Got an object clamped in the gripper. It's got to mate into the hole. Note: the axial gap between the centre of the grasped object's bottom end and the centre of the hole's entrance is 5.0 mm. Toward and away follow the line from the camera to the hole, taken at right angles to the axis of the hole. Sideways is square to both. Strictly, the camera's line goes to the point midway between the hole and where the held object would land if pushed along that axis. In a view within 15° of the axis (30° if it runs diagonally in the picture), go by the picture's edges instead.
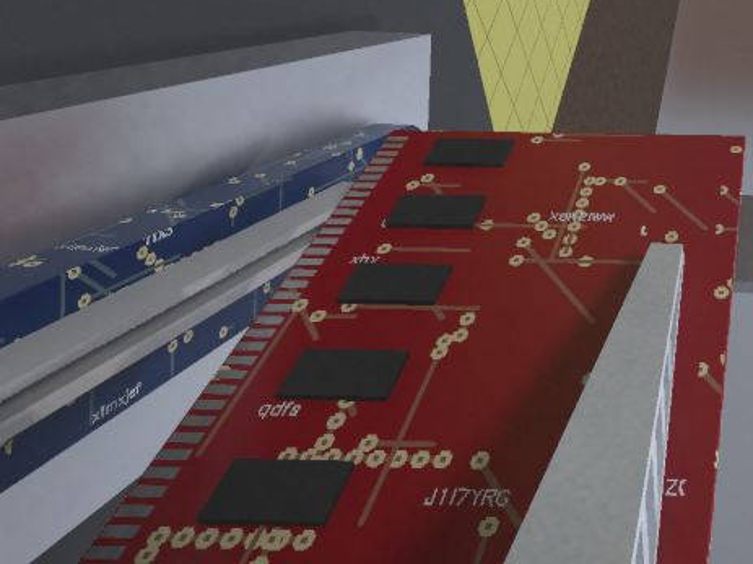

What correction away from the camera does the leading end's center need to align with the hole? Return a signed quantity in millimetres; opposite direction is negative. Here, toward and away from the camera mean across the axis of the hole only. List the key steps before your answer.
Leading end at (277, 292), hole at (238, 279)
Gap along the axis ≈ 5.0 mm
Pushed straight in, it lands at (242, 290)
Its miss has a component of 8.1 px away from the camera
Scale that way ≈ 4.51 px/mm
Offset = 8.1 / 4.51 = 1.8 mm
So: -1.8

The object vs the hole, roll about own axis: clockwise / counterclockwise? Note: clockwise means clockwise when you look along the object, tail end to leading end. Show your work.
Across its leading end, its midline runs from (82, 563) to (389, 138)
Matched to the hole, that would run from (48, 440) to (398, 214)
So it's rolled about 26° counterclockwise
So: Counterclockwise
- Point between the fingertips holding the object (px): (667, 273)
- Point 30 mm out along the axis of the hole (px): (450, 290)
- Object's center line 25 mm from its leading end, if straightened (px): (453, 301)
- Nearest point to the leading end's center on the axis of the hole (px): (273, 280)
